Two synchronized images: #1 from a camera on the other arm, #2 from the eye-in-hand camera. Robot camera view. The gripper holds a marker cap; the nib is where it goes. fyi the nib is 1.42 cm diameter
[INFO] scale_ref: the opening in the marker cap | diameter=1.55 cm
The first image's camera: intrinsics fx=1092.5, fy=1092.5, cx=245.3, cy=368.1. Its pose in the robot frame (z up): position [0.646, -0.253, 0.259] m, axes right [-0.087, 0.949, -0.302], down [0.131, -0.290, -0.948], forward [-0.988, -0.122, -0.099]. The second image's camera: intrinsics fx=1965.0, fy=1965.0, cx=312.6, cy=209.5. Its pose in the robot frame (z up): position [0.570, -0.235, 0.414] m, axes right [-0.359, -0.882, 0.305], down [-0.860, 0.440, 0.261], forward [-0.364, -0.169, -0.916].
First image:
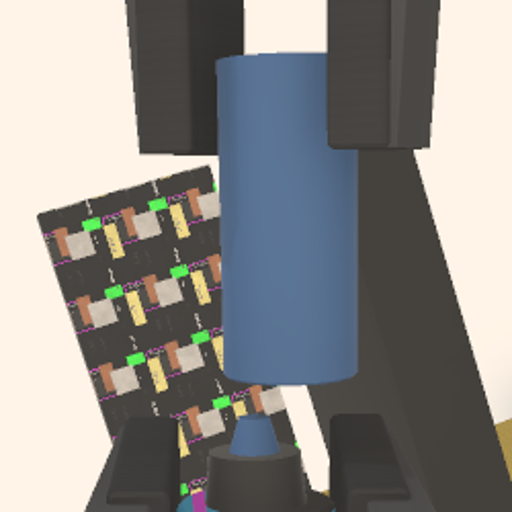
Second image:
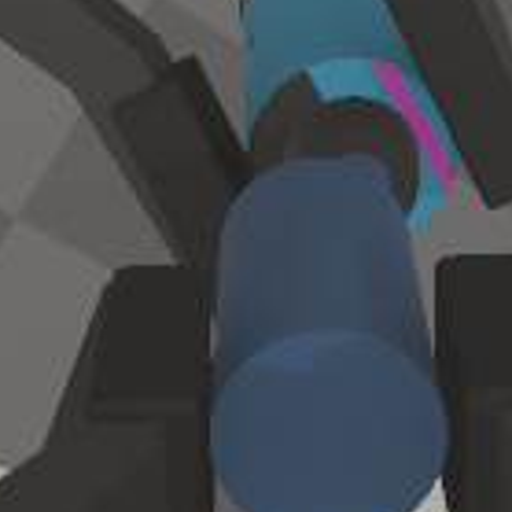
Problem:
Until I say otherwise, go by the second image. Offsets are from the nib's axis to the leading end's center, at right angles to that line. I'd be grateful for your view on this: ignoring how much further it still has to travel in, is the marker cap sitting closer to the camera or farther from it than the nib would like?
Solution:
farther

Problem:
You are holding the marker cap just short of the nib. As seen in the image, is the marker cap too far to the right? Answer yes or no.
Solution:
No

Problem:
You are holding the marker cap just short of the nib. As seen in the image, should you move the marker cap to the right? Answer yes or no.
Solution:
Yes

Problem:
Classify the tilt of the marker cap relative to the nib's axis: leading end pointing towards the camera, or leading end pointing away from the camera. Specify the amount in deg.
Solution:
2 degrees away

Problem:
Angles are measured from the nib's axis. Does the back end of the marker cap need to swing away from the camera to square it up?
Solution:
Yes

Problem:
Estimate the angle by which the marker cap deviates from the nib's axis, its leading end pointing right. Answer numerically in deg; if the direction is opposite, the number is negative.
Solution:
1
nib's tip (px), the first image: [253, 416]
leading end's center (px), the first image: [290, 373]
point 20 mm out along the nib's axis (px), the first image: [250, 271]
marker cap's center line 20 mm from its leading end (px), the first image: [288, 226]
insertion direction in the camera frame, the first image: [0.02, 0.99, 0.13]
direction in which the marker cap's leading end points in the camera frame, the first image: [0.02, 0.98, 0.17]
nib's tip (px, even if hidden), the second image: [359, 202]
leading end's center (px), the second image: [315, 246]
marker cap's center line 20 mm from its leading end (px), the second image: [321, 328]
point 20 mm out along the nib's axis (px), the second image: [374, 285]
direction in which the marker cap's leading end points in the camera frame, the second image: [-0.02, -0.34, 0.94]
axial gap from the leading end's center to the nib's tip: 5.9 mm
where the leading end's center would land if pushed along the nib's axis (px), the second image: [312, 223]
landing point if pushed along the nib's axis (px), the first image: [291, 416]
